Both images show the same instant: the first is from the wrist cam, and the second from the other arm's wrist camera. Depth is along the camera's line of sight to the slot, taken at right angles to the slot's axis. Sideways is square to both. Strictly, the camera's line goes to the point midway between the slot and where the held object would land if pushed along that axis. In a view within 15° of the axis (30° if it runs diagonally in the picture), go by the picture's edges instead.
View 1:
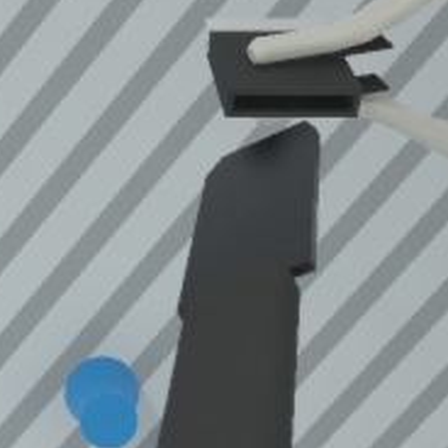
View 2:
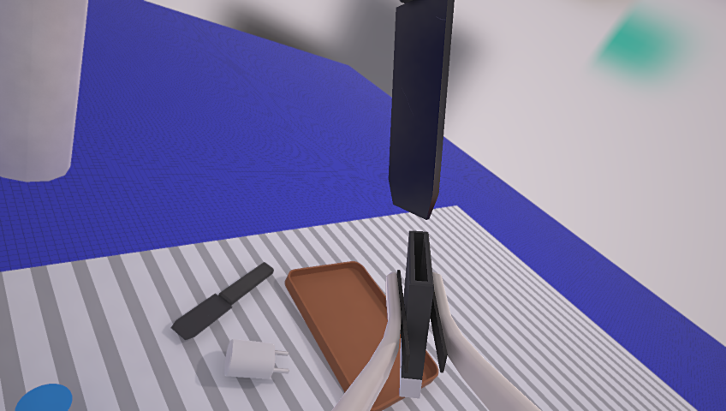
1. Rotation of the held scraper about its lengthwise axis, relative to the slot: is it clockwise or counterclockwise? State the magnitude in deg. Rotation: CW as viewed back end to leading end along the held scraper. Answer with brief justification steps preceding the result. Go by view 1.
Across its leading end, its midline runs from [223, 158] to [305, 121]
Matched to the slot, that would run from [219, 136] to [309, 144]
So it's rolled about 32° counterclockwise
=> 32° counterclockwise

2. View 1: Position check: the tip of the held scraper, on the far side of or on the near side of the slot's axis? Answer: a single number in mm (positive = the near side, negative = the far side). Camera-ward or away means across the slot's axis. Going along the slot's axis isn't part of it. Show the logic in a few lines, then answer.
View 1: leading end at [263, 140], slot at [293, 103]
View 2: leading end at [409, 211], slot at [420, 254]
Let g be the gap along the axis, d the offset away from view 1's camera, and s the offset to the right in view 1
s ≈ -8.4 mm
In view 1 it looks 4.3 mm out along the axis: 0.43 g + 0.9 d + 0.04 s = 4.3
In view 2 it looks 12.7 mm out along the axis: 0.84 g - 0.29 d - 0.47 s = 12.7
Solving: g = 10.5 mm, d = 0.1 mm
=> -0.1

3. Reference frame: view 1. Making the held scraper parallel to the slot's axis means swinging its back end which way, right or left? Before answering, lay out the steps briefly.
Leading end at [263, 140]
50 mm back along its center line: [247, 262]
If it were straight, that would be at [306, 262]
The difference has a component of 54.4 px left
At about 5.91 px/mm, that's 54.4 / 5.91 = 9.2 mm
Its back end leans asin(9.2 / 50) = 11° that way, so its leading end points right
=> Right
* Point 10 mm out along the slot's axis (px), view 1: [301, 122]
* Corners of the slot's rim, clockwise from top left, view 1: [234, 95], [354, 96], [352, 111], [232, 110]
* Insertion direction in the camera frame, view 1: [0.03, -0.60, 0.80]
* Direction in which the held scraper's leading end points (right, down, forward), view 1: [0.23, -0.60, 0.77]
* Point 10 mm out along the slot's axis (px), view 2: [423, 225]
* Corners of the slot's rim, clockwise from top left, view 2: [413, 232], [424, 233], [427, 281], [415, 280]
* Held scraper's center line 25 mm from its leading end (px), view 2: [414, 129]
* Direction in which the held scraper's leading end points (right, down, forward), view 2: [-0.03, 0.97, 0.25]
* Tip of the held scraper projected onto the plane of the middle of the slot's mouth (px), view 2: [407, 240]
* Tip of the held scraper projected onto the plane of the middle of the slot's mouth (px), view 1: [256, 120]

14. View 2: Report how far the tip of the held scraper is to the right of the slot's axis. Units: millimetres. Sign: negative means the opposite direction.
-4.3

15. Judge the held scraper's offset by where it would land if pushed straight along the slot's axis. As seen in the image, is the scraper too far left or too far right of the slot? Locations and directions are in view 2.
Too far left
